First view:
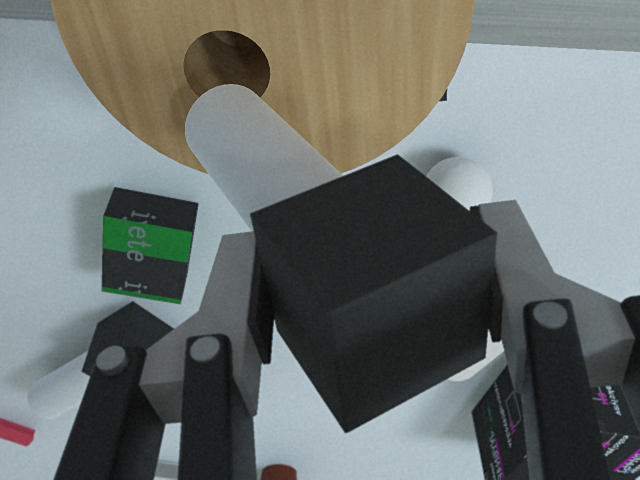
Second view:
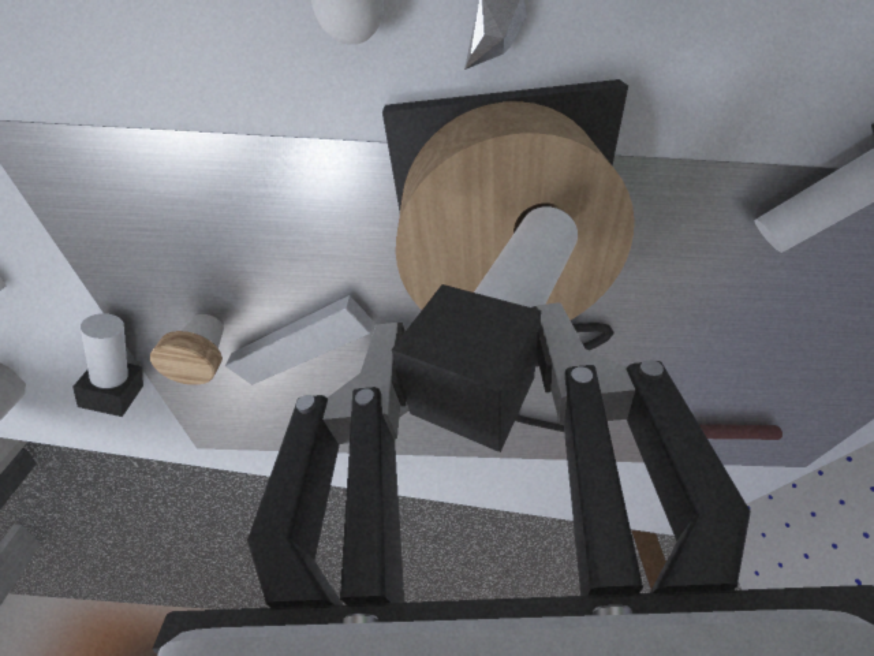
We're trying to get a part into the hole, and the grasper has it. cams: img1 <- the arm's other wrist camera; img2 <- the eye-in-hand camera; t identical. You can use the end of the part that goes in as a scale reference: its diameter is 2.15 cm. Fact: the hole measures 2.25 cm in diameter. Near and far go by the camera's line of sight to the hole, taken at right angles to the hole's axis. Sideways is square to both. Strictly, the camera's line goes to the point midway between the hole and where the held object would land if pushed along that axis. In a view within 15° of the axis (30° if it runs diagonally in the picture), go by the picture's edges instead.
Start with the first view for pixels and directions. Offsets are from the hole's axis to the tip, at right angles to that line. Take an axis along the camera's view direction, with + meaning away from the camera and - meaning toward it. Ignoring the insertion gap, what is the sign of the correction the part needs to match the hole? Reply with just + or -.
-
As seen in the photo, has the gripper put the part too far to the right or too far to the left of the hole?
It has put it too far to the right.
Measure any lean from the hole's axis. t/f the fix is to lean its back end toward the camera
false
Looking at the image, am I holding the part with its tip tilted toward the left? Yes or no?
Yes
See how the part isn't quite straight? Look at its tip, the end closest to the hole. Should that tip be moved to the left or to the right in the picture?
Right
